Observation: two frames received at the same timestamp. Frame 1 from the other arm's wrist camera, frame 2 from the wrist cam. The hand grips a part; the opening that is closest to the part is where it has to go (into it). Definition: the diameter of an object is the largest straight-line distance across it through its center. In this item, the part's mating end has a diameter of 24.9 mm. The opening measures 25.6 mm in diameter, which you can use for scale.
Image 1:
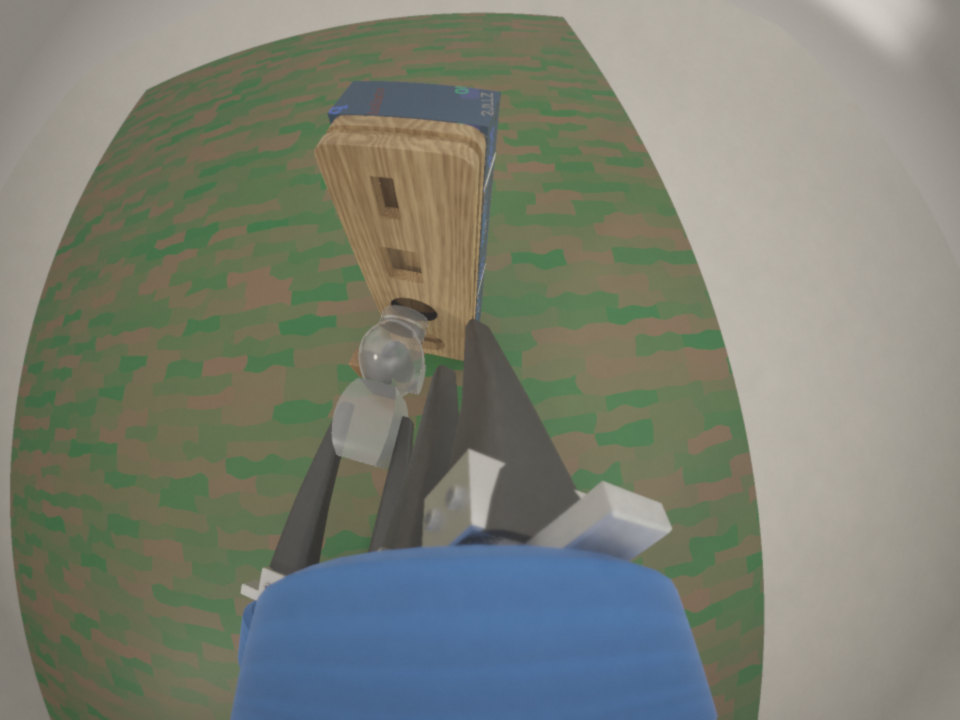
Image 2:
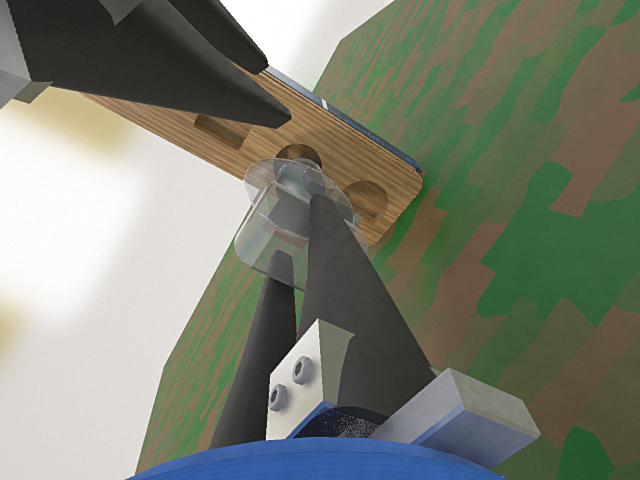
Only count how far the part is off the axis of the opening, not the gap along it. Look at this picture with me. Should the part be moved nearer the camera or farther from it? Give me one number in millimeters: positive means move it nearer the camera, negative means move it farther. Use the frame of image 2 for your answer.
+6 mm
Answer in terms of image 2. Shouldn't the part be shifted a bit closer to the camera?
Yes
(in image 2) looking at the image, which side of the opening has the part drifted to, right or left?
right
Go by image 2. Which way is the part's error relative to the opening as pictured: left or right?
Right
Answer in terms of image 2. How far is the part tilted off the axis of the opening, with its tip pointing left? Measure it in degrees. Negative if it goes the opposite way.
0
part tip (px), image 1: [406, 316]
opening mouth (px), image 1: [413, 309]
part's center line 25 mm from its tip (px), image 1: [392, 359]
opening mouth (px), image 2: [297, 167]
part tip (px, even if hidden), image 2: [300, 179]
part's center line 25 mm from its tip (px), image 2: [301, 200]
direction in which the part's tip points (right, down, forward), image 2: [-0.05, -0.54, 0.84]
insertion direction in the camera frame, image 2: [-0.05, -0.54, 0.84]
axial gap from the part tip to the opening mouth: 2 mm
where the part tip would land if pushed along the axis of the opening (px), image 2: [300, 177]
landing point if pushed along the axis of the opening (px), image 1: [407, 312]
